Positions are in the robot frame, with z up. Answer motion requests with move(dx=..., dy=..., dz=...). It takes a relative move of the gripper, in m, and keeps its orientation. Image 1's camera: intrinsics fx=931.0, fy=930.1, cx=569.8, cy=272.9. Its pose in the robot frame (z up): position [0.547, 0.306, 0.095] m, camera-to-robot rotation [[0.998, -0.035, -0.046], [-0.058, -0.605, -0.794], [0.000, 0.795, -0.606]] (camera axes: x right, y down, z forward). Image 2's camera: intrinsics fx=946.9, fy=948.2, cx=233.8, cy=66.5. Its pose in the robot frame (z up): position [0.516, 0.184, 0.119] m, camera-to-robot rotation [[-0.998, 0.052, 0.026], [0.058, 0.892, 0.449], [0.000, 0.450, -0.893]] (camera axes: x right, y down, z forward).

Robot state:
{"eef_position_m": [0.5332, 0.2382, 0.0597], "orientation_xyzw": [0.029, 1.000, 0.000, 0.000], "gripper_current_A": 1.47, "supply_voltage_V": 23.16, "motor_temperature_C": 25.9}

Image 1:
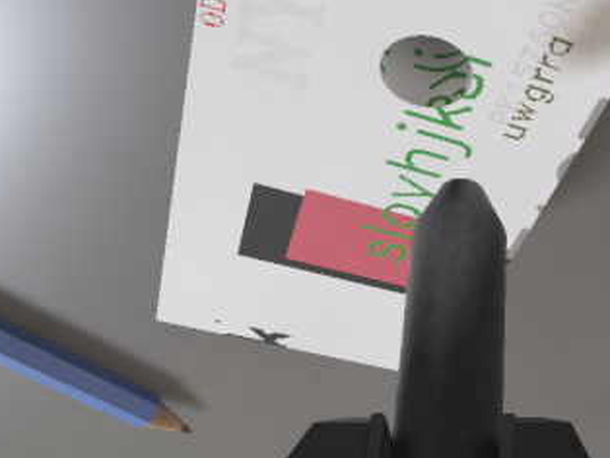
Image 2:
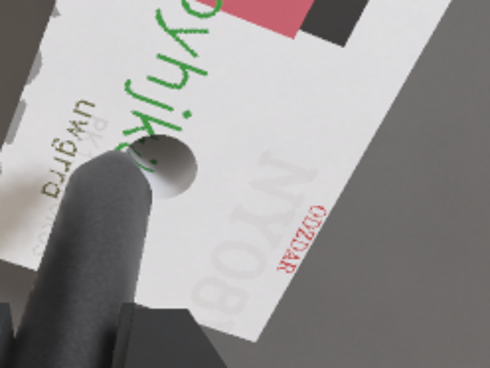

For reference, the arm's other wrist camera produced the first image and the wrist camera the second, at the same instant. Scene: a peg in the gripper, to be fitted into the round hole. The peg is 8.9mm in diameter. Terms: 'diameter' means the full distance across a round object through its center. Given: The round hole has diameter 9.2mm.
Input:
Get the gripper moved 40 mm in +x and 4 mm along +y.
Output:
move(dx=0.0400, dy=0.0040, dz=0.0000)
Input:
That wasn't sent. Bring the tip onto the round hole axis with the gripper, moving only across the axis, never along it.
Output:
move(dx=-0.0033, dy=0.0067, dz=0.0000)
